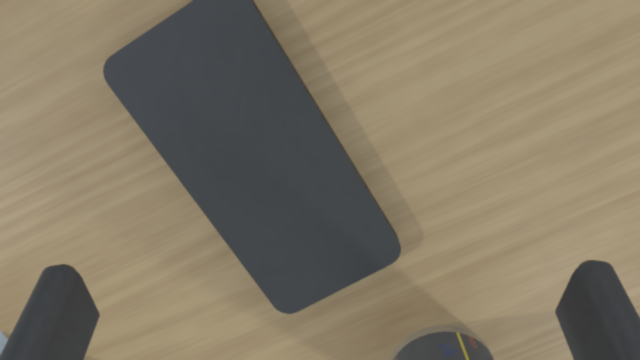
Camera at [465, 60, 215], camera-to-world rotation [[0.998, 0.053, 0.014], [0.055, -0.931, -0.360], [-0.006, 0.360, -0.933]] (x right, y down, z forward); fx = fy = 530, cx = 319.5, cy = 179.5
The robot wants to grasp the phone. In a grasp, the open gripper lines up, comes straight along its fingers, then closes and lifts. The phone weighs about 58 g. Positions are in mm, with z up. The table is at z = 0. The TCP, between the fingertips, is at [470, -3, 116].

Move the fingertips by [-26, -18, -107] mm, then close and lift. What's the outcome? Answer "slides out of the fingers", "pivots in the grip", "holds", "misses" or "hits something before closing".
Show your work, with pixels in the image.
Open fingertips: [138, 181] and [380, 179]
Their height above the table: 9 mm
Way in: clear.
The fingers overlap it by 3 mm from their tips.
They meet a corner or a slope.
That's too steep for friction to hold.
Answer: slides out of the fingers

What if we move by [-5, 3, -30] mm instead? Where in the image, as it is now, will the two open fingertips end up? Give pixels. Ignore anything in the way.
[120, 215] and [498, 211]
